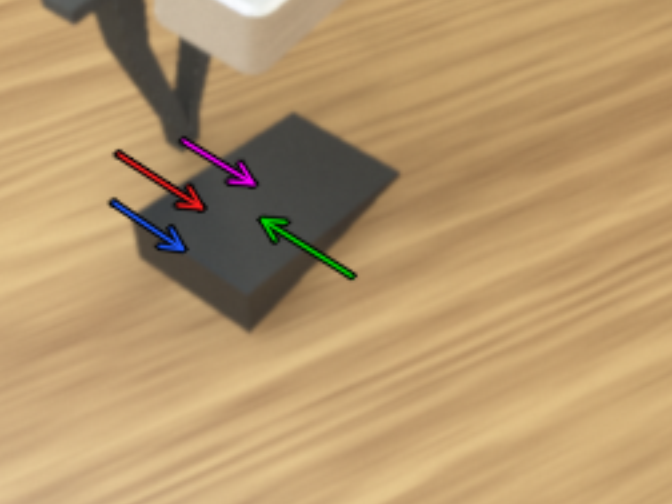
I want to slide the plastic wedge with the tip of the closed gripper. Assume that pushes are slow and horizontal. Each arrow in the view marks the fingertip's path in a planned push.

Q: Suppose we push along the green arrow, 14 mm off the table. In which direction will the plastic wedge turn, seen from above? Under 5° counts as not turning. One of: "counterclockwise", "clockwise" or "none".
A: none
